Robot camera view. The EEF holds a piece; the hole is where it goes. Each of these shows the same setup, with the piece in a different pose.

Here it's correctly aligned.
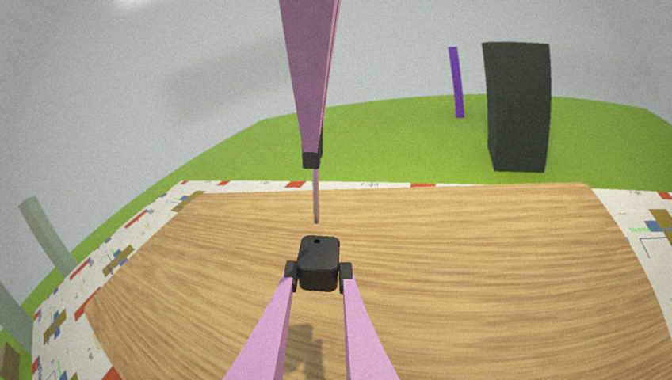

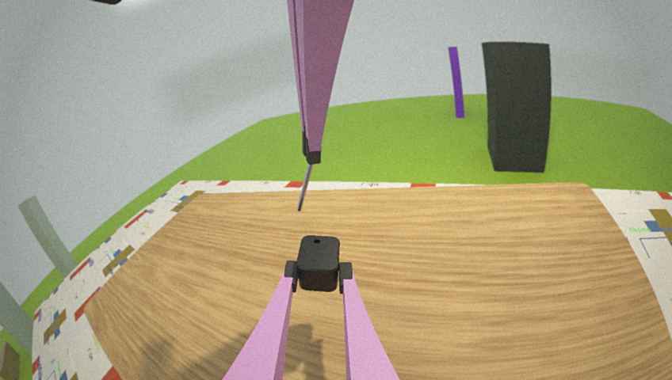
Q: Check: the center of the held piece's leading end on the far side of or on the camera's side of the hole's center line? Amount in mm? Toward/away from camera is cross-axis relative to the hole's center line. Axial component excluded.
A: Far side, 25.8 mm
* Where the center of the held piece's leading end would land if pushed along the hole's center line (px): (299, 214)

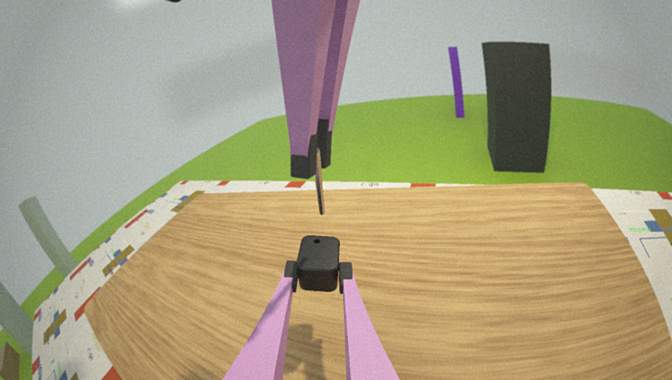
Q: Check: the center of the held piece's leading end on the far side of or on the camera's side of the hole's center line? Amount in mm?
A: Camera's side, 1.1 mm
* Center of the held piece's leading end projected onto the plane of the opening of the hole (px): (322, 242)

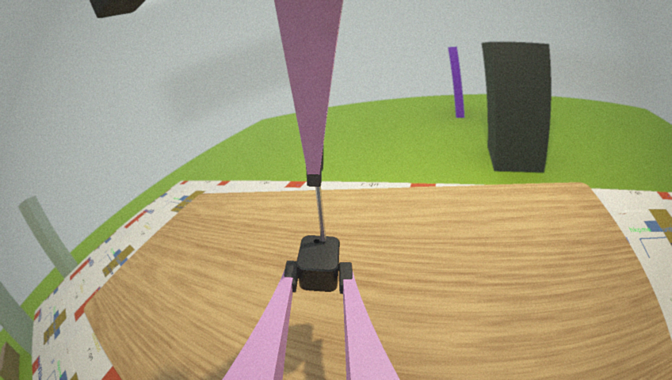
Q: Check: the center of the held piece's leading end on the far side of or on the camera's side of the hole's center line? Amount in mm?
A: Camera's side, 0.4 mm
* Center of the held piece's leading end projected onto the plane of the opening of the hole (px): (323, 241)

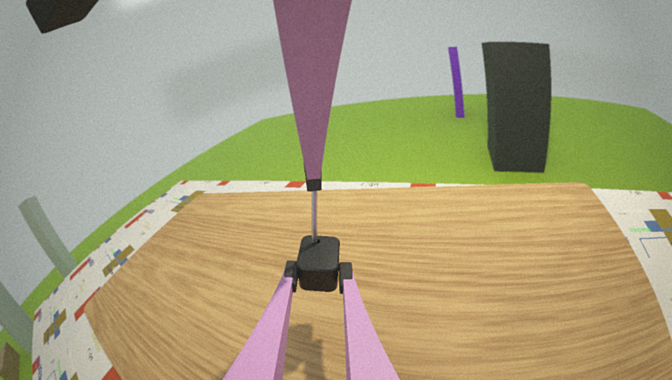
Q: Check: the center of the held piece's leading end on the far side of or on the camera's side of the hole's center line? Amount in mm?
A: Camera's side, 1.6 mm
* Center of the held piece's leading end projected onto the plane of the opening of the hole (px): (314, 243)

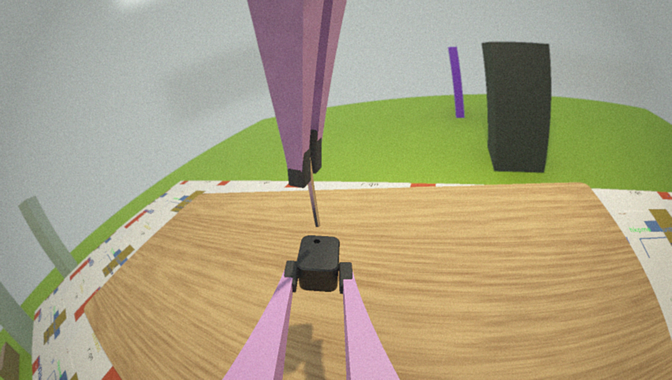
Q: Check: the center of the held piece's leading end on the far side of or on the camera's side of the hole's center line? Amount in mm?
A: Camera's side, 1.0 mm
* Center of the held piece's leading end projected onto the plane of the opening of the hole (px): (317, 242)

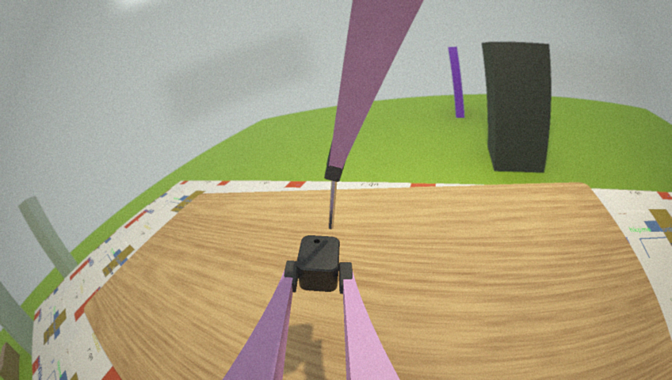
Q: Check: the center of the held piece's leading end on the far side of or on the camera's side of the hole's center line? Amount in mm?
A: Far side, 3.5 mm
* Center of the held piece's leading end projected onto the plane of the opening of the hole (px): (330, 237)

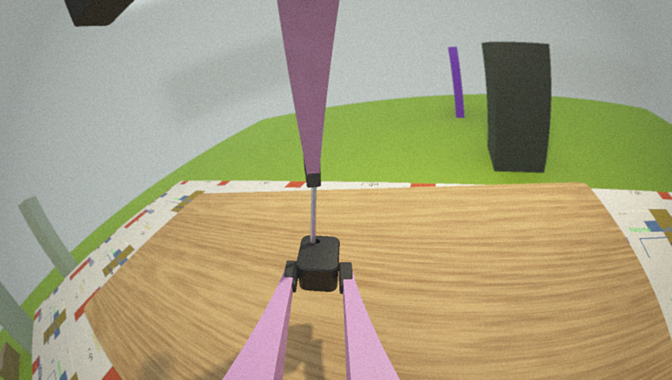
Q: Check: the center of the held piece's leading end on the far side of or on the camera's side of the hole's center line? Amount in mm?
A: Camera's side, 1.5 mm
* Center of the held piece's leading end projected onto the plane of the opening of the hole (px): (313, 243)
